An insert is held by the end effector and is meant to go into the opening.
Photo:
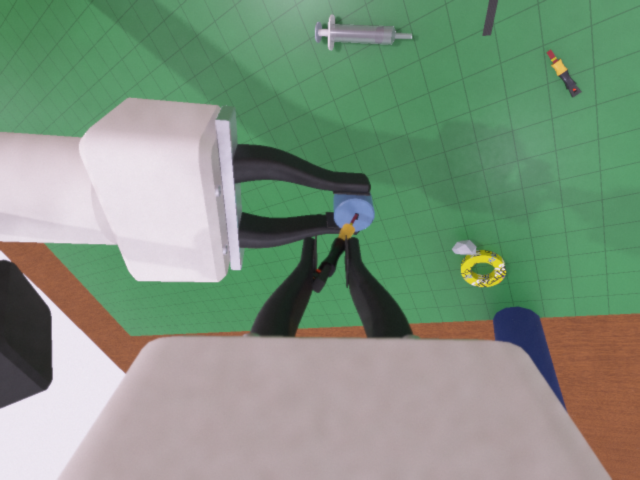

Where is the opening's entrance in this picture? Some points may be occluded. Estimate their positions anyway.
(356, 216)
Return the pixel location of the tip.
(355, 216)
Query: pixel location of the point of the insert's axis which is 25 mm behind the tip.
(338, 246)
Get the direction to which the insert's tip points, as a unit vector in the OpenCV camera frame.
[0.37, -0.58, 0.72]
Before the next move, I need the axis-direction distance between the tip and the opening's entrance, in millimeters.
2
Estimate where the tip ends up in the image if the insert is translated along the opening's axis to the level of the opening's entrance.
(354, 214)
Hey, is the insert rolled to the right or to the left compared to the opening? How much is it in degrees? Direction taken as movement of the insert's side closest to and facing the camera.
Hard to tell from this view: probably between 7° right and 47° right. A closer look or another angle would help.
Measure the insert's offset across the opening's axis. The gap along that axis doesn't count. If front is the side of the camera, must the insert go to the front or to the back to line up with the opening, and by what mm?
To the back, 1 mm.
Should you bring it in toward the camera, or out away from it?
Out away from it
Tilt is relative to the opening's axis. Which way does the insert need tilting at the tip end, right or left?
Left
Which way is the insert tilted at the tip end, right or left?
Right
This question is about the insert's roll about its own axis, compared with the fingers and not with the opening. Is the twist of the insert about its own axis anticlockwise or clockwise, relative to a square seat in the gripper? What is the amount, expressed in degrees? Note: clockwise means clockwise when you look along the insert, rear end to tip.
Unclear from this view: probably between 52° clockwise and 12° clockwise. I'd look again from closer, or from another side.
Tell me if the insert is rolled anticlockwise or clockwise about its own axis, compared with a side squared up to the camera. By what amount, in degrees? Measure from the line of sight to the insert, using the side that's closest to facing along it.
Unclear from this view: probably between 21° clockwise and 19° anticlockwise. I'd look again from closer, or from another side.
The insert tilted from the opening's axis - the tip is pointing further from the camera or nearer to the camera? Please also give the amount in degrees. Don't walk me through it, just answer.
5° further
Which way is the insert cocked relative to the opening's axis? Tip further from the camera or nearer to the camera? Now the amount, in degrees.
5° further
